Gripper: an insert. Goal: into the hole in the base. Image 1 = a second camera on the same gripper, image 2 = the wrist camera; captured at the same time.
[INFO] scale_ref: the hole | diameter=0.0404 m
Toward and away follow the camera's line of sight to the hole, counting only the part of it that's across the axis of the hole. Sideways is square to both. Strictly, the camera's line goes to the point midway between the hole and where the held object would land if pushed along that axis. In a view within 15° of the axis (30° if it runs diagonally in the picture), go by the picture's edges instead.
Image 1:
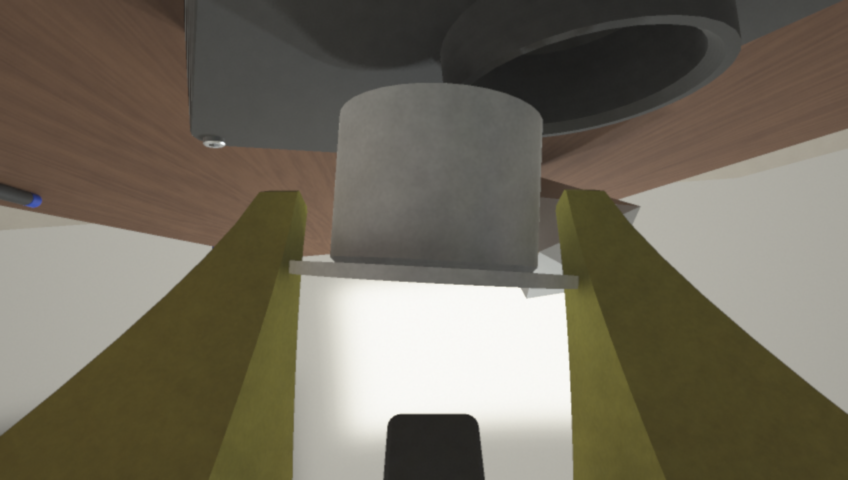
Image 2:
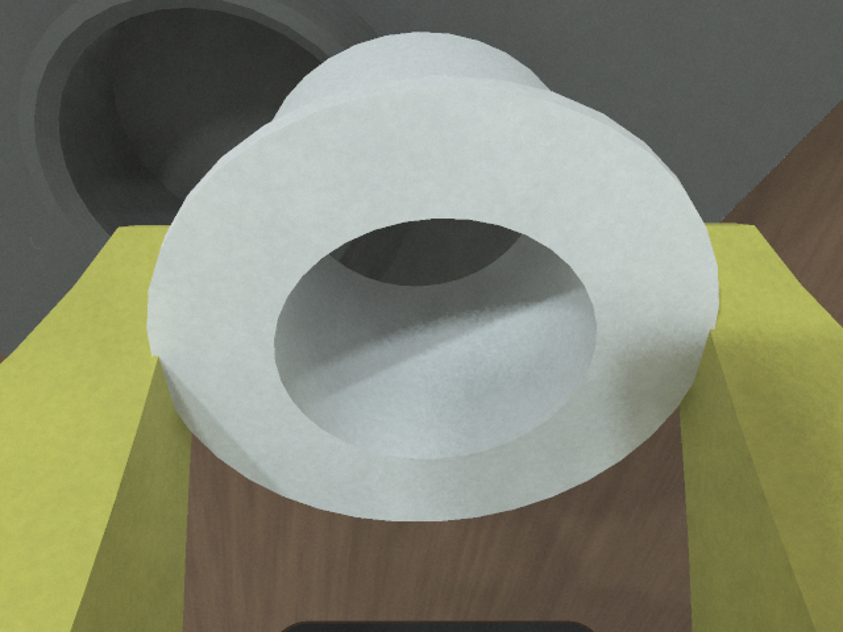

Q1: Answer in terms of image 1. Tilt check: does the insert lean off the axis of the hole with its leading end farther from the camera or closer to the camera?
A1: farther
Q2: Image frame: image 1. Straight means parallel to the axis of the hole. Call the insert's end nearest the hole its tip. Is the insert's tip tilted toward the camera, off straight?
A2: No.
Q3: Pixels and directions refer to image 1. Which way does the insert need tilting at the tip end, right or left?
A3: Left
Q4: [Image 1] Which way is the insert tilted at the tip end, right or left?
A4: Right
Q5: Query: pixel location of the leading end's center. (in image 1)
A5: (440, 126)
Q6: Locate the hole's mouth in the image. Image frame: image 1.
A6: (577, 95)
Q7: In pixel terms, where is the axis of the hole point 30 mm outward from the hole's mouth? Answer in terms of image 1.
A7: (597, 259)
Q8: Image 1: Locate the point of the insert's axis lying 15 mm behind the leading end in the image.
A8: (436, 207)
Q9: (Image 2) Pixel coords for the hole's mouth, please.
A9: (216, 180)
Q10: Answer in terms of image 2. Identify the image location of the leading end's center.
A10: (419, 189)
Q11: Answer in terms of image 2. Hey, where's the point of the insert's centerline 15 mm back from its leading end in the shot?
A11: (427, 265)
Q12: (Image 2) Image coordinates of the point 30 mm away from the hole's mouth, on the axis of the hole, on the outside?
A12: (122, 343)
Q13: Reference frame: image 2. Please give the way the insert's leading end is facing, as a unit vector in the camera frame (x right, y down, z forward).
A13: [-0.05, -0.64, 0.77]
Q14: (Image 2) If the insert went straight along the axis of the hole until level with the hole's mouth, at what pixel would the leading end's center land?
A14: (421, 177)
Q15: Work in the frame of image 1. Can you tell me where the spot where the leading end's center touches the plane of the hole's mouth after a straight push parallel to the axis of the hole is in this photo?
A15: (438, 112)
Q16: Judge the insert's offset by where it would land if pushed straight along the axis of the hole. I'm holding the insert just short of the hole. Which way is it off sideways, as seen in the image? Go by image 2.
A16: Right.
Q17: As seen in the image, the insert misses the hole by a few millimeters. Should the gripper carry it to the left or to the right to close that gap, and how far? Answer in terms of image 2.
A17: To the left, 22.6 mm
